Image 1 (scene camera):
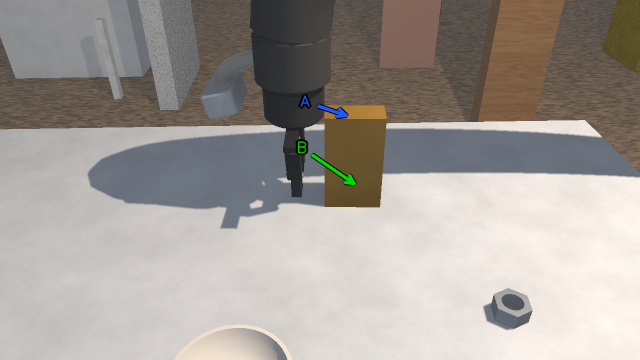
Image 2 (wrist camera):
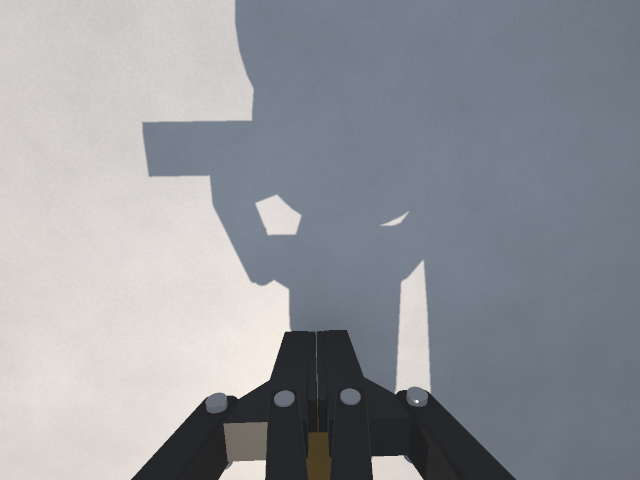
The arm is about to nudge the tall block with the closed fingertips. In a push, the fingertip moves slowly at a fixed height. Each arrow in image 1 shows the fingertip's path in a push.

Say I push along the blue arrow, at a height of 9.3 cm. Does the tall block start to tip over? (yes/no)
yes
